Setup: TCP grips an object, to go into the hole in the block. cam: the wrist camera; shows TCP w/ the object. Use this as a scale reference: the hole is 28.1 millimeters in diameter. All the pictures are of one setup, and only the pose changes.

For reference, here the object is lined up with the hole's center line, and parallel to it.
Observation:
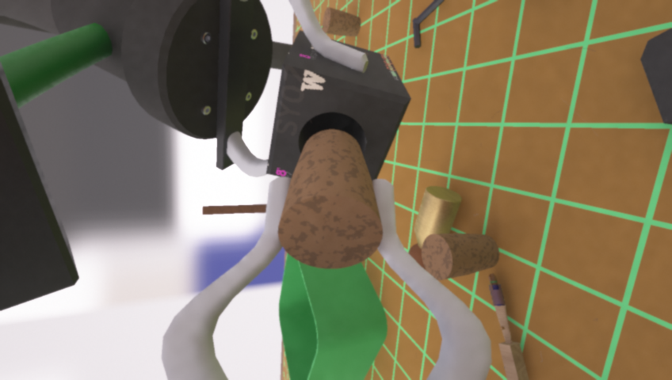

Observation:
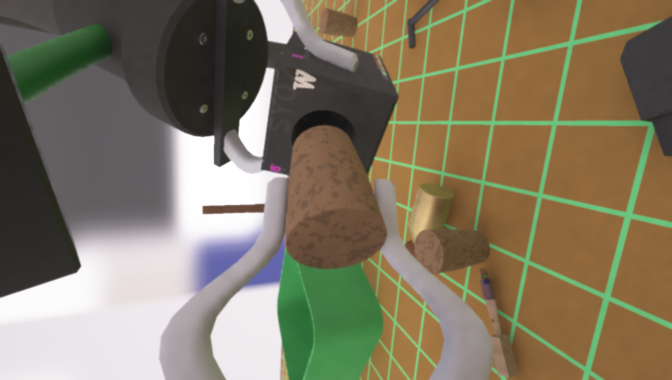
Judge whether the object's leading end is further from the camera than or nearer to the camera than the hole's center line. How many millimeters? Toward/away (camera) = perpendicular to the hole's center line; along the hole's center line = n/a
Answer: 3.8 mm nearer
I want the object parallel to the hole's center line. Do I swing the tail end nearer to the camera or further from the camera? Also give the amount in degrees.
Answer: 7° nearer

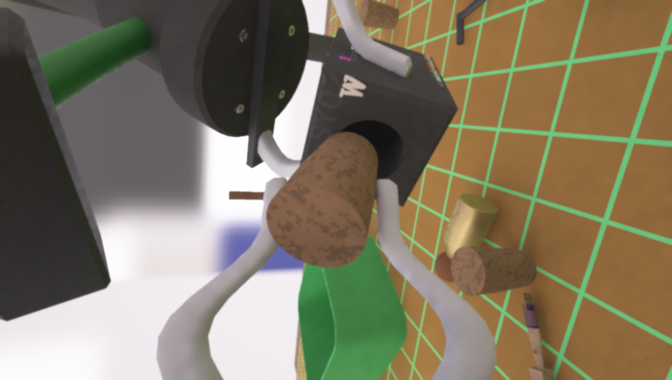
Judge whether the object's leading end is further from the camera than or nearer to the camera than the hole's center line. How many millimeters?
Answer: 1.7 mm further
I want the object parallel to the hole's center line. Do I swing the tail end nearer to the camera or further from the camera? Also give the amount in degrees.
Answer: 5° further

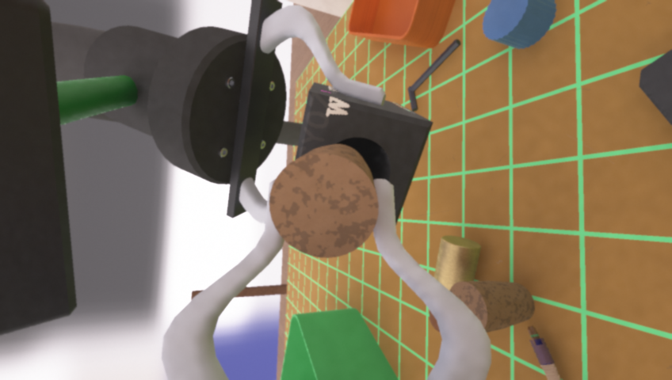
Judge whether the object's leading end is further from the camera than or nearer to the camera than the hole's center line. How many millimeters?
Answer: 1.7 mm nearer
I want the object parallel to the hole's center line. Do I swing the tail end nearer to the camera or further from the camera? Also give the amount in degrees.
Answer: 8° further

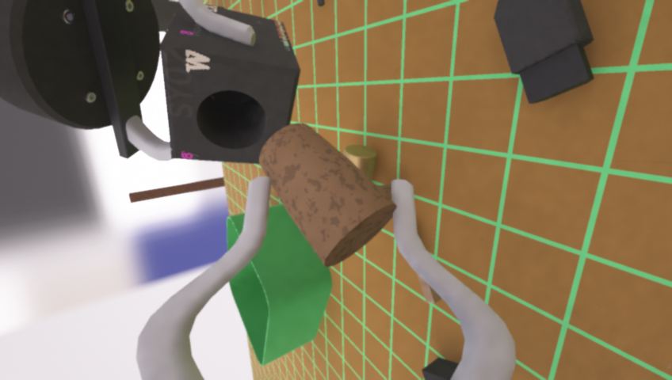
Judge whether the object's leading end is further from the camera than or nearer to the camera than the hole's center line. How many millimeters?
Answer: 4.4 mm nearer
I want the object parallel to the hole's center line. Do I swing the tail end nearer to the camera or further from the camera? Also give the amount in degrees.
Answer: 12° nearer

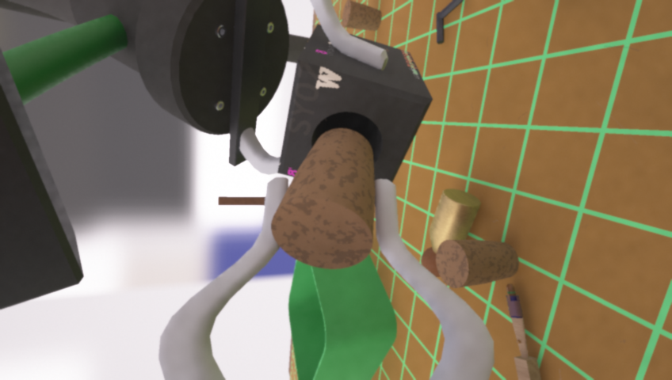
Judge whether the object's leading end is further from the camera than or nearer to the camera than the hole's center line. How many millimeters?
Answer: 1.7 mm further
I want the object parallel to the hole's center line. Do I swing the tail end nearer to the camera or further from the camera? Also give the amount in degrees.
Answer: 2° nearer

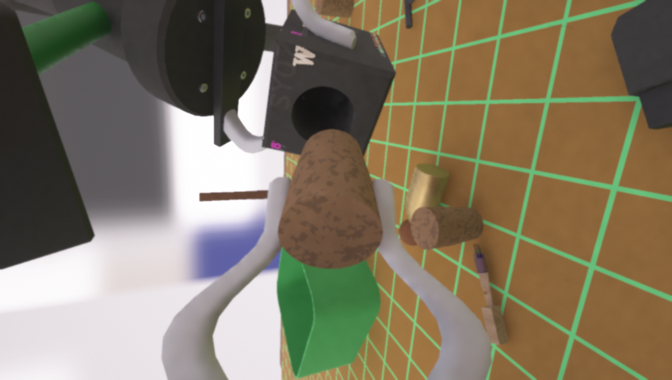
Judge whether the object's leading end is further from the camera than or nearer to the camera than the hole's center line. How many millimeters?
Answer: 4.0 mm further
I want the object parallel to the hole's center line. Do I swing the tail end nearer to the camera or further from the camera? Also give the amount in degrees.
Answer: 2° further

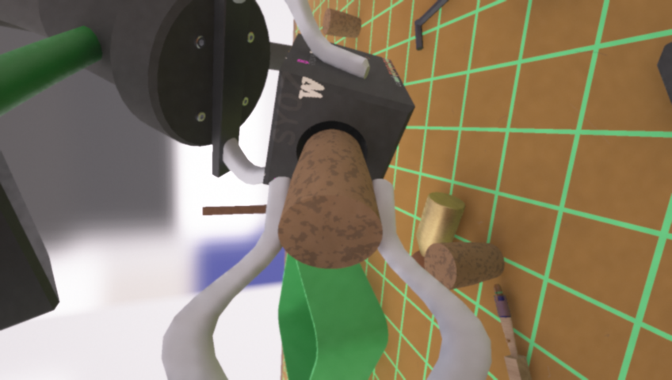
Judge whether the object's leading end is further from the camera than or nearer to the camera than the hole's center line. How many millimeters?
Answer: 0.0 mm
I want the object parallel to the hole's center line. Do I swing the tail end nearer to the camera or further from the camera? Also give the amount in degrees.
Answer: 0°
